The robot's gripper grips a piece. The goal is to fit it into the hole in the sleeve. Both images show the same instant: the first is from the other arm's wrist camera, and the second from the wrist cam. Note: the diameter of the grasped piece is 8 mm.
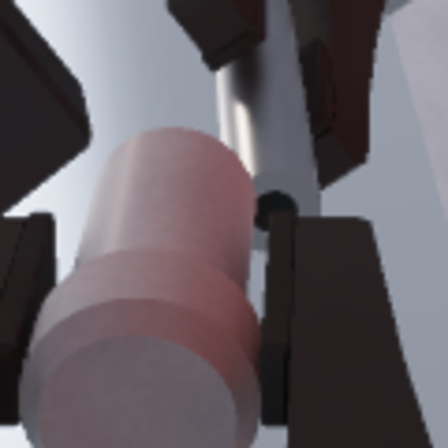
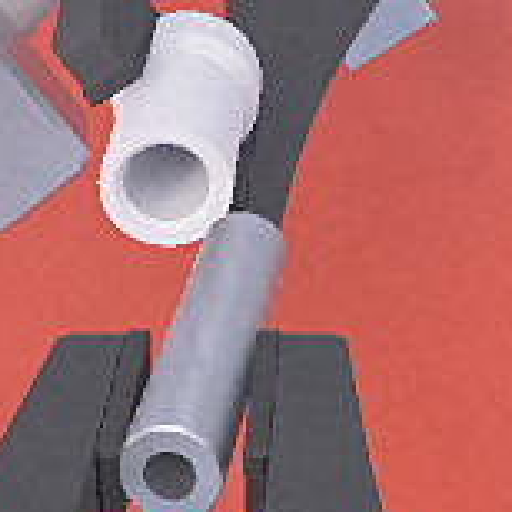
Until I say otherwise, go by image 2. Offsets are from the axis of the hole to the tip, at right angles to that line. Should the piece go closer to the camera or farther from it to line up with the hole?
Closer
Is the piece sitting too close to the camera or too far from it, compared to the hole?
Too far
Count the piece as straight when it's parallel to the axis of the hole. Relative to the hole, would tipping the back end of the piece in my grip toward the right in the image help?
Yes
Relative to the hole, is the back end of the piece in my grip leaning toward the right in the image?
No
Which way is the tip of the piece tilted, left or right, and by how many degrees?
Right, 7 degrees
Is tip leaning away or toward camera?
away
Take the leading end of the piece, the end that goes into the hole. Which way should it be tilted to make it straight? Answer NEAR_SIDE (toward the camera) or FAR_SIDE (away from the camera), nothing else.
NEAR_SIDE
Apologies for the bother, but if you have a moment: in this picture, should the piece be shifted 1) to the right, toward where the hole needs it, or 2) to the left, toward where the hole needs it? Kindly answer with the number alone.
2
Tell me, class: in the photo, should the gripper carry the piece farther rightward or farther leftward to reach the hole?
It should carry it farther leftward.
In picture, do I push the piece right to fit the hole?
No
